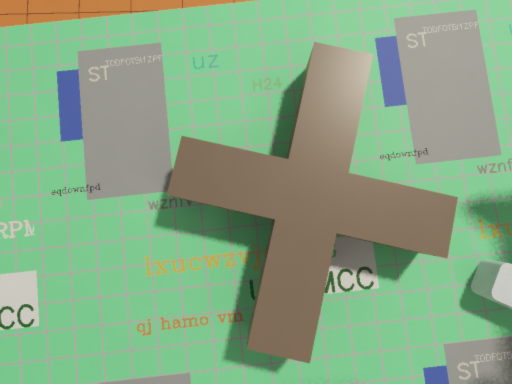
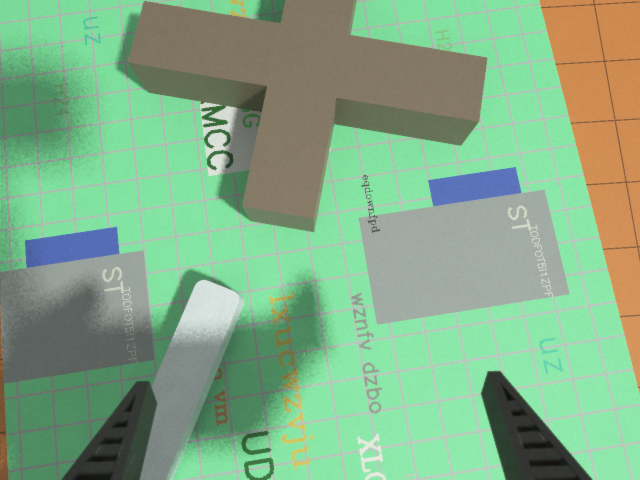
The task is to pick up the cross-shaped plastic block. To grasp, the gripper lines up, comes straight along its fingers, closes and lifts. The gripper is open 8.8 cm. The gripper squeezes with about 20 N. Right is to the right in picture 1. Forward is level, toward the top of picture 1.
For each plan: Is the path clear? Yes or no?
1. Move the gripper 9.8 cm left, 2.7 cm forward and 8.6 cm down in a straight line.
No
